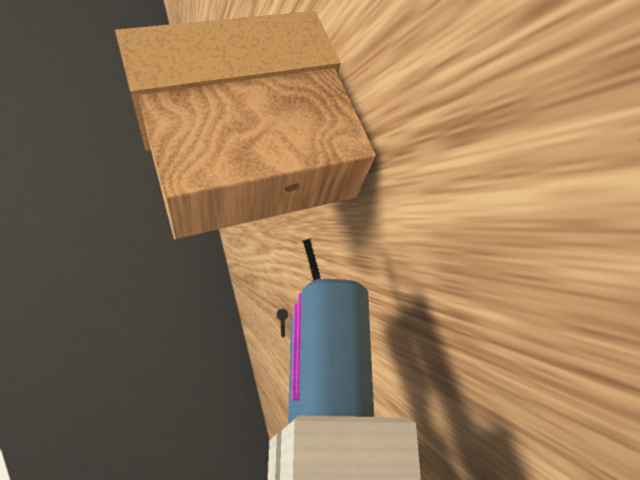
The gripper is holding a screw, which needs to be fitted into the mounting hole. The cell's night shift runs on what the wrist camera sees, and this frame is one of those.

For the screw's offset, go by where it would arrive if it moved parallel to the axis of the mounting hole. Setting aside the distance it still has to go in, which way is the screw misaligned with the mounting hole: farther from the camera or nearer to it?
Farther
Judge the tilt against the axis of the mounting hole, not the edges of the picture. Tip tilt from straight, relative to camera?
19° toward the camera.
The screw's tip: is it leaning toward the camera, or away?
toward
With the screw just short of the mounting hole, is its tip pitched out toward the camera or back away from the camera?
Out toward the camera
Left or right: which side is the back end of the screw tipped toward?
Left
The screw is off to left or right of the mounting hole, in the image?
Left
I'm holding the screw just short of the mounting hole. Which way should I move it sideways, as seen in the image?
Right.
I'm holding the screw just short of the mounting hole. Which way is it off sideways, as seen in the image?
Left.
